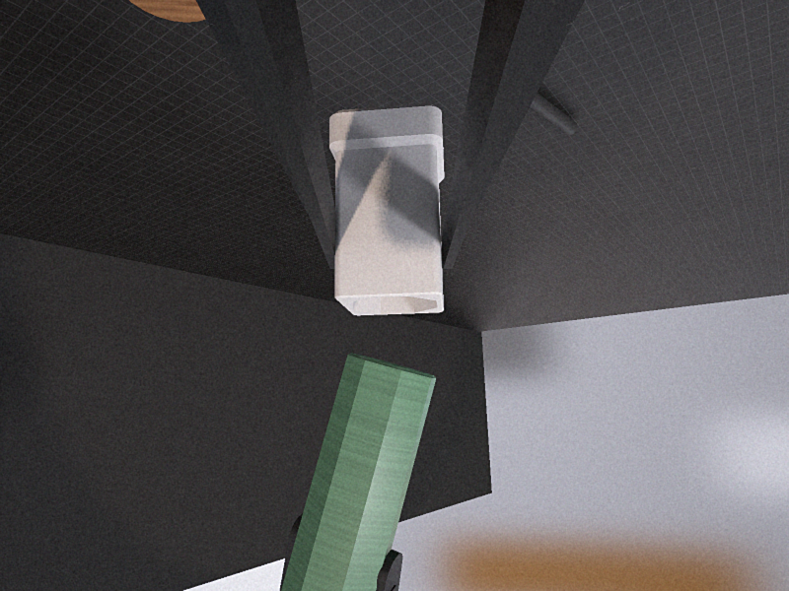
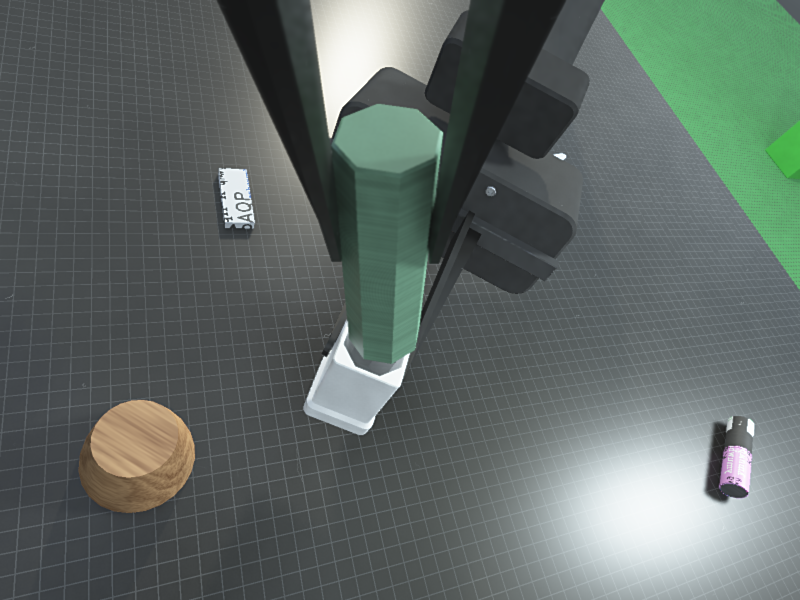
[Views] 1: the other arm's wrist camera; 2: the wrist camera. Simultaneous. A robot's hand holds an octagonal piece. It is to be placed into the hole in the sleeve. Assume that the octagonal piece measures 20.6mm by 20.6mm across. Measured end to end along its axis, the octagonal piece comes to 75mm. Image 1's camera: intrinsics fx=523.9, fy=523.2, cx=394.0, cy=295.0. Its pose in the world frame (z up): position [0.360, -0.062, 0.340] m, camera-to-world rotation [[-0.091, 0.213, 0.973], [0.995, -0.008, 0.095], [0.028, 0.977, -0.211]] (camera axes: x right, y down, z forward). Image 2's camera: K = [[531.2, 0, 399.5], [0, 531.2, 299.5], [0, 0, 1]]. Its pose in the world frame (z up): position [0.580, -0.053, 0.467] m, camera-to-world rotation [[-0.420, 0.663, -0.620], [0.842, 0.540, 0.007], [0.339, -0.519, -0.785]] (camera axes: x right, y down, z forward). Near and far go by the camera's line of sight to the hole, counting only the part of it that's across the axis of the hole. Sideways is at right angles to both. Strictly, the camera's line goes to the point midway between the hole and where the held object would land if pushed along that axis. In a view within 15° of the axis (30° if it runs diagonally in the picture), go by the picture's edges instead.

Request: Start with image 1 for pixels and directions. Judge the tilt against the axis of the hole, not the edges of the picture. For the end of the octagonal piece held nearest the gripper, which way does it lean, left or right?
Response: left
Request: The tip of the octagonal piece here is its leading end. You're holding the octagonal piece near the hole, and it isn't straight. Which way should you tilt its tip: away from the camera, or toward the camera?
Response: away
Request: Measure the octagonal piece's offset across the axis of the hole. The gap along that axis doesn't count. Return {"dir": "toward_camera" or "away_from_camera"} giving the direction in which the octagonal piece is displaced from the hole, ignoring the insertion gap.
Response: {"dir": "away_from_camera"}
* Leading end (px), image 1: (393, 364)
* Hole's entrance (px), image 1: (392, 305)
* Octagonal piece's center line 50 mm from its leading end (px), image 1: (335, 575)
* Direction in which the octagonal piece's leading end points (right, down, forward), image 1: [0.26, -0.96, 0.11]
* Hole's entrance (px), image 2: (376, 345)
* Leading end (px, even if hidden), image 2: (384, 333)
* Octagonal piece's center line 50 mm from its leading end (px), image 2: (386, 224)
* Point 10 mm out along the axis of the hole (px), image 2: (385, 331)
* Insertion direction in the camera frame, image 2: [-0.33, 0.52, 0.79]
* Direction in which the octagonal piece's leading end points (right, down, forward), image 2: [-0.03, 0.56, 0.83]
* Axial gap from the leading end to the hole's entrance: 13.6 mm
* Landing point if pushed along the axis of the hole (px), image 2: (371, 352)
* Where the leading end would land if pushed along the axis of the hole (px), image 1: (392, 308)
